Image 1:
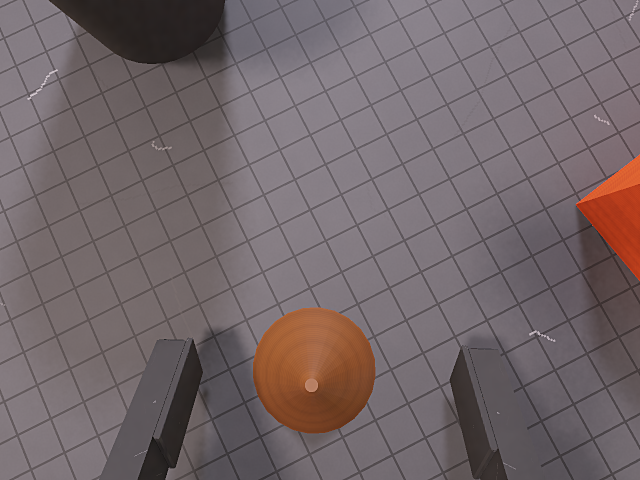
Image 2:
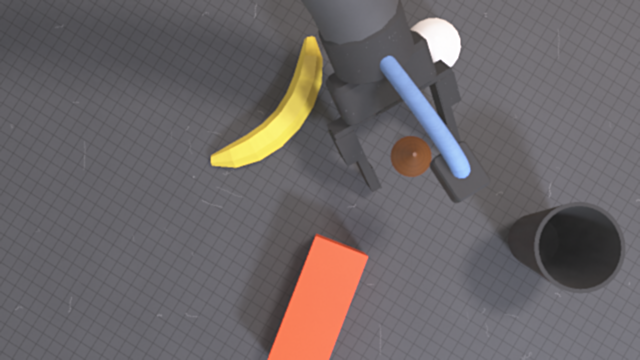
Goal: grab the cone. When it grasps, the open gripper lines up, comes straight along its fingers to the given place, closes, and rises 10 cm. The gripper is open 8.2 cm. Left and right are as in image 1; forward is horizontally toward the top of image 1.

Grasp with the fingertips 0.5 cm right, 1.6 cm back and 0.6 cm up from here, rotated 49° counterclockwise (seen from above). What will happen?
The fingers miss it, and close on air.
